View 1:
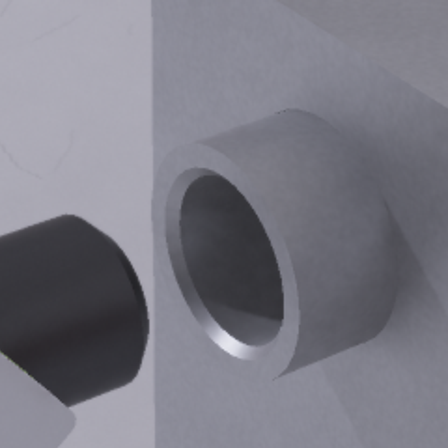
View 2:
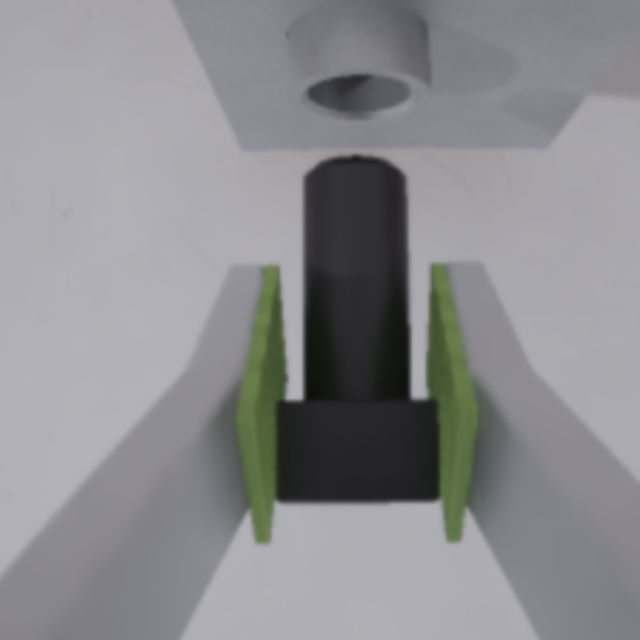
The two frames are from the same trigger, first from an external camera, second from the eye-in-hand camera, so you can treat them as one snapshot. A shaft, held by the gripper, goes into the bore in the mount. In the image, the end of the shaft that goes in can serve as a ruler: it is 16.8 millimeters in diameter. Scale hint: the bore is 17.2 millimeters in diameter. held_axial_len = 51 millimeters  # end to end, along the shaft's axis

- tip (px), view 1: (110, 294)
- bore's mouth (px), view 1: (223, 264)
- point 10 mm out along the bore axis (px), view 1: (136, 296)
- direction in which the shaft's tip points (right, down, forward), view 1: [0.76, -0.36, 0.54]
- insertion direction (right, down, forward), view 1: [0.76, -0.37, 0.54]
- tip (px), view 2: (354, 167)
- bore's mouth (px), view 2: (359, 98)
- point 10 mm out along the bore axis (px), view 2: (361, 155)
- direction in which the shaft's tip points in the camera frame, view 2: [-0.01, -1.00, 0.09]
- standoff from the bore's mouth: 0.0122 m
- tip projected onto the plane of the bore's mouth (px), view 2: (353, 97)
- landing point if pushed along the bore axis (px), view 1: (216, 255)
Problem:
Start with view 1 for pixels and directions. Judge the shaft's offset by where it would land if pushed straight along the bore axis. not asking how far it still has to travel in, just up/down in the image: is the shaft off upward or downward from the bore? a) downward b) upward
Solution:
b
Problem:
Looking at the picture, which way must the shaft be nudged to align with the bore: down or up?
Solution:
Down
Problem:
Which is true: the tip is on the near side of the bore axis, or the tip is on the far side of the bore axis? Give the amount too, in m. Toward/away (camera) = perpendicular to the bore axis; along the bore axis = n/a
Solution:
0.0006 m to the far side
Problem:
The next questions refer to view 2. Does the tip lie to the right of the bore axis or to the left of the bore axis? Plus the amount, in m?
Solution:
0.0011 m left
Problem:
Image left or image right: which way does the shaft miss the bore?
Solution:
Image left
